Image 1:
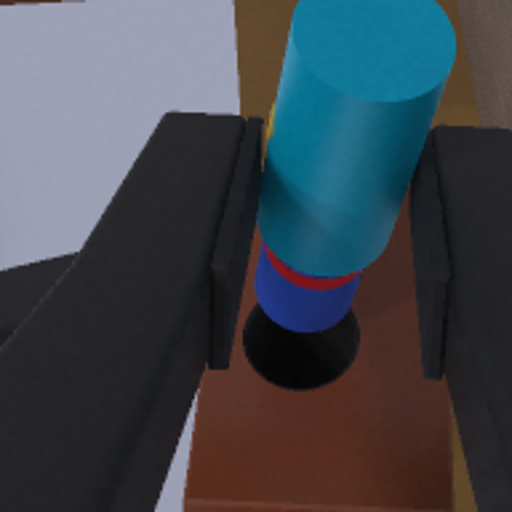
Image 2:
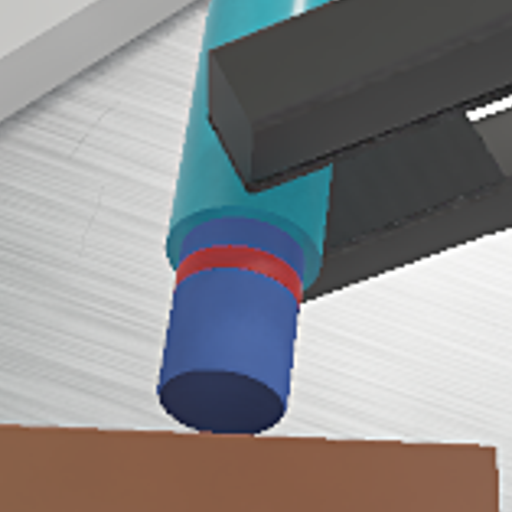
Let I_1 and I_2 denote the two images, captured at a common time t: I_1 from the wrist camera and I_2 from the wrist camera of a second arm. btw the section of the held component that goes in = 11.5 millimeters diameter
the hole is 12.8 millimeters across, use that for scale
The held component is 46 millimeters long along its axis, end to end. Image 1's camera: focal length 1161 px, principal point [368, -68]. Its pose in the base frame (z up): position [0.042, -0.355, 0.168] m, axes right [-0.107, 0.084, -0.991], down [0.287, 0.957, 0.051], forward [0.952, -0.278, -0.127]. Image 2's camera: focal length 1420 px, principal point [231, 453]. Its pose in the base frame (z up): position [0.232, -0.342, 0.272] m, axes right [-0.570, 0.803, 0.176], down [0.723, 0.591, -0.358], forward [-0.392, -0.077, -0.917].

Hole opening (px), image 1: [301, 335]
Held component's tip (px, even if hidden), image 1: [304, 286]
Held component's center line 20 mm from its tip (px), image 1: [330, 192]
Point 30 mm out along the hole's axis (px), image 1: [305, 173]
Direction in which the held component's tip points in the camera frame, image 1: [-0.17, 0.69, 0.70]
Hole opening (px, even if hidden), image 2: [239, 483]
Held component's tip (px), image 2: [221, 404]
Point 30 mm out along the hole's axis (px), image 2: [249, 180]
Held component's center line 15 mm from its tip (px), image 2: [241, 265]
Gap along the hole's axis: 7.3 mm
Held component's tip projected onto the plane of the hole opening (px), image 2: [218, 483]
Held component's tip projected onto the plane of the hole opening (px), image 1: [303, 322]
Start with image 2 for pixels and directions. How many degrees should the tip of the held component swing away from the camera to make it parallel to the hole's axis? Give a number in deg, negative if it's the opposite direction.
7.2
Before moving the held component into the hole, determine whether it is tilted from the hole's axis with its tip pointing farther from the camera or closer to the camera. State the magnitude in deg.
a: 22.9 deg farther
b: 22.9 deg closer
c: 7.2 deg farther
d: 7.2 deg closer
d
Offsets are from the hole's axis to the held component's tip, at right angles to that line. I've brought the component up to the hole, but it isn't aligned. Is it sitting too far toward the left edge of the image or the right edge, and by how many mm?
The left edge, 1.8 mm
